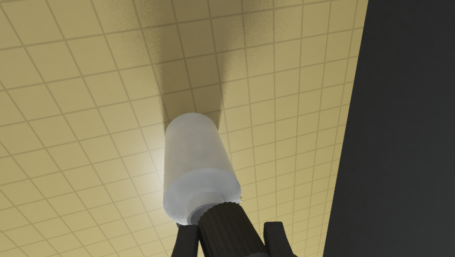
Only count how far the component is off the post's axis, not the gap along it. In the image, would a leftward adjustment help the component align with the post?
Yes
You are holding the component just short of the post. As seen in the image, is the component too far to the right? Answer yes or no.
Yes
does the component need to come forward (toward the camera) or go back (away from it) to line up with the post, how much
back, 3.8 mm
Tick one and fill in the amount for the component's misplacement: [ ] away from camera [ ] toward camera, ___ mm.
Toward camera, 3.8 mm
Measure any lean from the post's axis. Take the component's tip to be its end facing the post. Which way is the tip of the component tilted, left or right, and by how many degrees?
Left, 9 degrees
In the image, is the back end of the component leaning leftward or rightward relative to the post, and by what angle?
Rightward, 9°
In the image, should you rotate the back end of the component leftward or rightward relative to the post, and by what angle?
Leftward, 9°
